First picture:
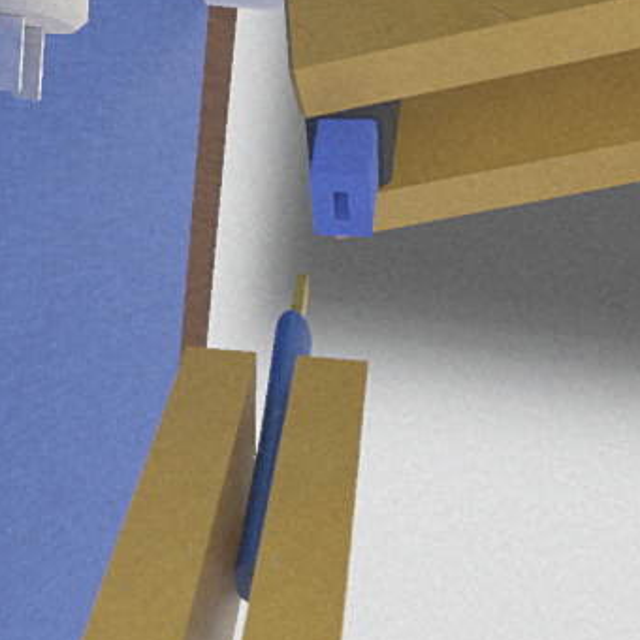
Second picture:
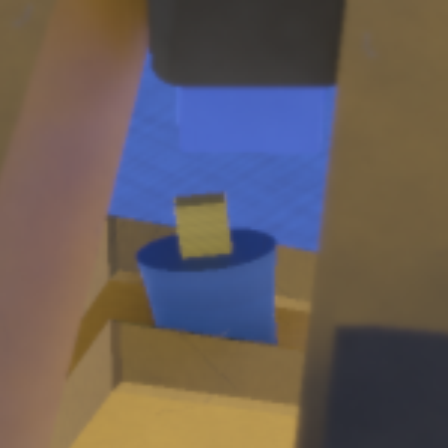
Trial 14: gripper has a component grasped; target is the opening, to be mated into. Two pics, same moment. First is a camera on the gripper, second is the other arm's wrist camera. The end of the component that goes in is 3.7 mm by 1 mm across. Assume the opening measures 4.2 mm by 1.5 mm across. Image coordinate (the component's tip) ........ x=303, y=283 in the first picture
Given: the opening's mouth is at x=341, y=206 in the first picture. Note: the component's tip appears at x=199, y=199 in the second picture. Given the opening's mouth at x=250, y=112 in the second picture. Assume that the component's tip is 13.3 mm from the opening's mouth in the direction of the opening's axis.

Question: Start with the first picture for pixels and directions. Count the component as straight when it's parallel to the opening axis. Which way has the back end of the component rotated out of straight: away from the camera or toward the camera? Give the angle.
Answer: Away from the camera, 4°

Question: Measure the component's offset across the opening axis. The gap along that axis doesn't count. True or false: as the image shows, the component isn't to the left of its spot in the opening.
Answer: False

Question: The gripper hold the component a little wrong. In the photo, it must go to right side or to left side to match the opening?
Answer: Right side

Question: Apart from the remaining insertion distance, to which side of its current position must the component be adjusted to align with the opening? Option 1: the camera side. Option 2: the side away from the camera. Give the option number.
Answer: 2

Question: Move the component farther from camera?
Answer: Yes

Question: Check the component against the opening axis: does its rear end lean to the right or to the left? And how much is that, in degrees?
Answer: Left, 1°
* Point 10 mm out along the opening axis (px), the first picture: x=331, y=280
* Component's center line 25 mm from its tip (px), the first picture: x=265, y=514
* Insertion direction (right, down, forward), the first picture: [0.12, -0.89, 0.44]
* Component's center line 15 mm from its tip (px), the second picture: x=213, y=304
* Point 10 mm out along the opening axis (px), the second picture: x=248, y=199
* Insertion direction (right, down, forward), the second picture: [0.04, -0.64, -0.77]
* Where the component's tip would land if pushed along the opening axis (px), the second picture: x=197, y=84
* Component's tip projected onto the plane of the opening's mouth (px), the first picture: x=318, y=181

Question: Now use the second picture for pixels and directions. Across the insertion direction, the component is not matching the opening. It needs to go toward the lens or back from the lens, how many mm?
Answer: Toward the lens, 2.3 mm.

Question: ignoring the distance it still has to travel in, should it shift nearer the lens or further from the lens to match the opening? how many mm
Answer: nearer the lens, 2.3 mm

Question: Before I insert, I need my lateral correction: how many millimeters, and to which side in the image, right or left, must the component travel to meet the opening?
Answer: 3.4 mm, right

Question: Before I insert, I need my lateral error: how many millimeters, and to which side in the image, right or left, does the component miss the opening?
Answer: 3.4 mm, left
